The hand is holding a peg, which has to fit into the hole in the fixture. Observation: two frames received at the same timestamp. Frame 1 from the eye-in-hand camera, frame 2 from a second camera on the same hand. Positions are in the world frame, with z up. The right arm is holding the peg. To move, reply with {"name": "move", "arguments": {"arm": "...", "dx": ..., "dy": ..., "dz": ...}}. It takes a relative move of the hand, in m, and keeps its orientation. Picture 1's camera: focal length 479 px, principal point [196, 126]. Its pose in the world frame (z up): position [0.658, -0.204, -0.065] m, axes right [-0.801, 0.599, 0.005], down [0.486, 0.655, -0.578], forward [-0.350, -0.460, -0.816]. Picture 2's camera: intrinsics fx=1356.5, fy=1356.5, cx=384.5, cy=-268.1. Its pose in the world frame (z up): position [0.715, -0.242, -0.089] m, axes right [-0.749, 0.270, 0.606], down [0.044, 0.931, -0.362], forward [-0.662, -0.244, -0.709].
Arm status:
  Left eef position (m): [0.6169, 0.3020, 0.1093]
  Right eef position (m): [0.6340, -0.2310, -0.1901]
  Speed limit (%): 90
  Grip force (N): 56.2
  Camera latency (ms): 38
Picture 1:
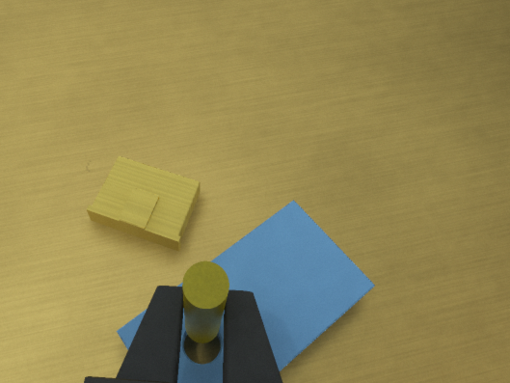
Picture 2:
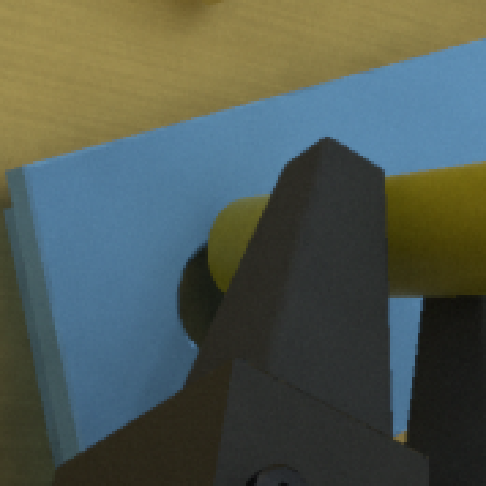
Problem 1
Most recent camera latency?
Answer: 38 ms
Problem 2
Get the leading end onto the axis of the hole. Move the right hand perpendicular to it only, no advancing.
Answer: {"name": "move", "arguments": {"arm": "right", "dx": 0.0029, "dy": 0.0039, "dz": 0.0000}}
